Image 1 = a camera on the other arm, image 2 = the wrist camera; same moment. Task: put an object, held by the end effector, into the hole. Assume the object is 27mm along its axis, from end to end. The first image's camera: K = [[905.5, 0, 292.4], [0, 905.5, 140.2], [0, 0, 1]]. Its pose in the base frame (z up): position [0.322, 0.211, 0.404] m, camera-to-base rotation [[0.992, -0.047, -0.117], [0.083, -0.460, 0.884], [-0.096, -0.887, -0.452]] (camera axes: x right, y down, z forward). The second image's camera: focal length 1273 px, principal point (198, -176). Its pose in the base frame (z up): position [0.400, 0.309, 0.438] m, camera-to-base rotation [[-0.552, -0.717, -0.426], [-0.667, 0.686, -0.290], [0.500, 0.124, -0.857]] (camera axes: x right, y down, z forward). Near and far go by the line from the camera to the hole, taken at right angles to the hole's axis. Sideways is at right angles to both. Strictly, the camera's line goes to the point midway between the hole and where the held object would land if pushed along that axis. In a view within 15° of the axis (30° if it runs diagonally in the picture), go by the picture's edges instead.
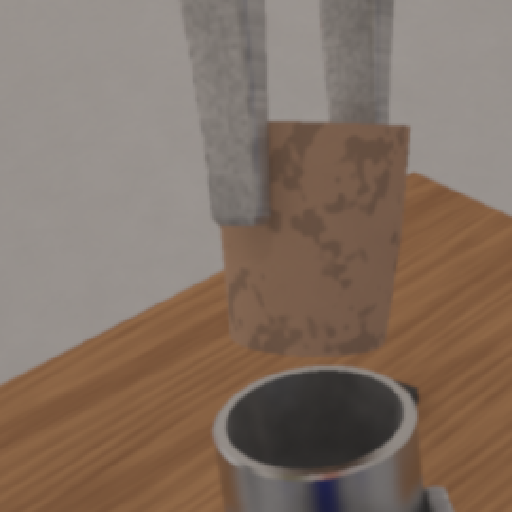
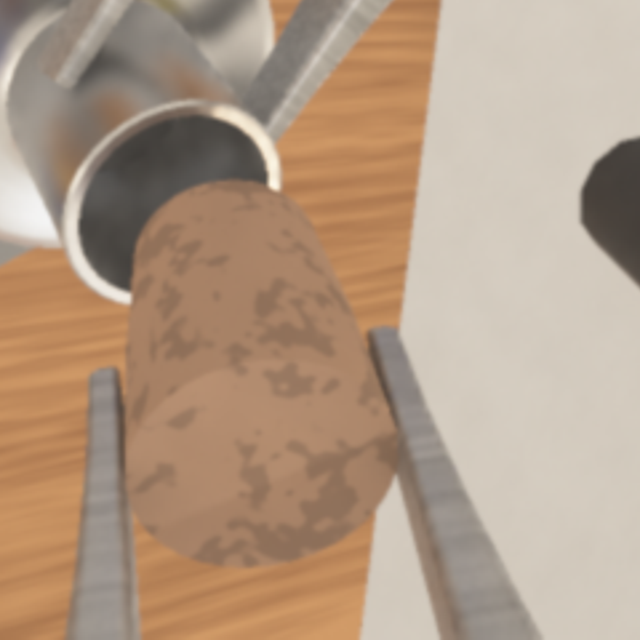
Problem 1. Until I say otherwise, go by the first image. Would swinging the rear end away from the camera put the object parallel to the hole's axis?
No
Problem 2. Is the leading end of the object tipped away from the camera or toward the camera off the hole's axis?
Toward
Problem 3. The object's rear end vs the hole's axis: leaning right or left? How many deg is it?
8° right
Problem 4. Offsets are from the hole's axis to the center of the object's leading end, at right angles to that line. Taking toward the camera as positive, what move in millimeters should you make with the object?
-1.9 mm
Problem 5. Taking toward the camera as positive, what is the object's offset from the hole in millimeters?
1.9 mm
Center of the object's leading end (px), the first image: (307, 337)
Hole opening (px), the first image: (314, 414)
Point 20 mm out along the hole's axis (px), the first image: (298, 271)
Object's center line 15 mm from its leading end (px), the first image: (311, 216)
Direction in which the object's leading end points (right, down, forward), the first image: [-0.03, 1.00, 0.01]
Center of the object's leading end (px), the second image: (226, 256)
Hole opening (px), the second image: (176, 207)
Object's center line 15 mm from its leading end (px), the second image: (245, 364)
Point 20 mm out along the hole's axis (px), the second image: (245, 319)
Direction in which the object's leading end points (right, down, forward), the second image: [-0.10, -0.37, 0.93]
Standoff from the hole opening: 12.0 mm
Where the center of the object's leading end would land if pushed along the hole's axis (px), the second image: (186, 193)
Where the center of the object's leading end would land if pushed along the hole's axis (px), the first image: (317, 422)
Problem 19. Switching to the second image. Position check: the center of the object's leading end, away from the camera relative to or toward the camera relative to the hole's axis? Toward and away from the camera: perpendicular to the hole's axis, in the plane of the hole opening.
Toward
